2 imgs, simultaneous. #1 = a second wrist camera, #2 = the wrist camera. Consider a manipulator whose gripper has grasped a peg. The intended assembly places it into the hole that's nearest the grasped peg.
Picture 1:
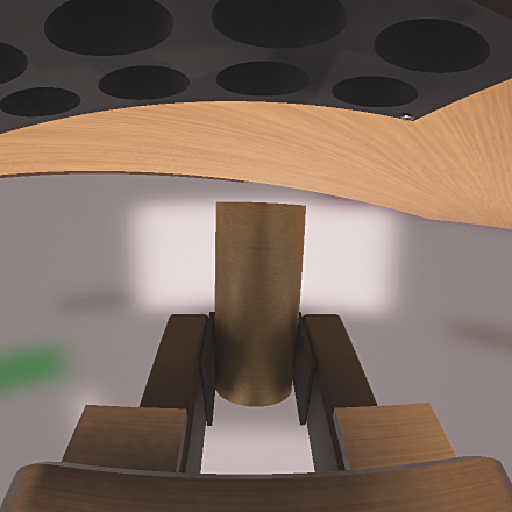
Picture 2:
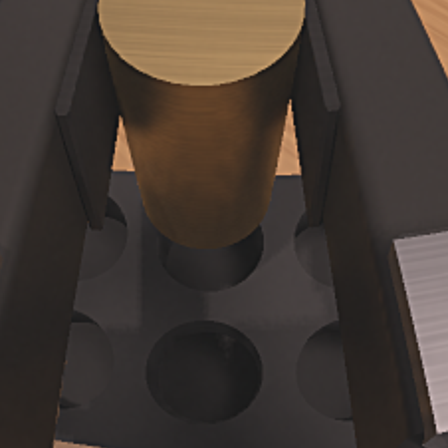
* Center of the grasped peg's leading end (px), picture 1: (261, 203)
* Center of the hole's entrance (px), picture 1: (262, 80)
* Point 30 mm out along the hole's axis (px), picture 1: (263, 173)
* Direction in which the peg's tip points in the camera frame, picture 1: [0.03, -0.93, -0.36]
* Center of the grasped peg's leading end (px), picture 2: (206, 190)
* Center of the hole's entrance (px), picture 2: (210, 241)
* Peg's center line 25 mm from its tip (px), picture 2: (204, 132)
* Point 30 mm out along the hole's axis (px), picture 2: (205, 205)
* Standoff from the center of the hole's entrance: 39 mm
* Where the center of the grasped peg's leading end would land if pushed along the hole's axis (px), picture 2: (212, 240)
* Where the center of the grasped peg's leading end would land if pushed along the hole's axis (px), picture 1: (260, 80)
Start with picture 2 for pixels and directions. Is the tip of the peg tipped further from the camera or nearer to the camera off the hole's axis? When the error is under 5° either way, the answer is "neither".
neither
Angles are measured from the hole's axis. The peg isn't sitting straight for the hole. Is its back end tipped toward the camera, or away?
Away
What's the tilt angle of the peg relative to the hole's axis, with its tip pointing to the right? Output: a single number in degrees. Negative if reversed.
-2
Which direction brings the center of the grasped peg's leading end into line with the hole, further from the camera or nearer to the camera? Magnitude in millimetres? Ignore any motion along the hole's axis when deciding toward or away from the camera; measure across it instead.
0 mm
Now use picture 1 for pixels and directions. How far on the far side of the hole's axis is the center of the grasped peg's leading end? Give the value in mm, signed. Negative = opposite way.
0
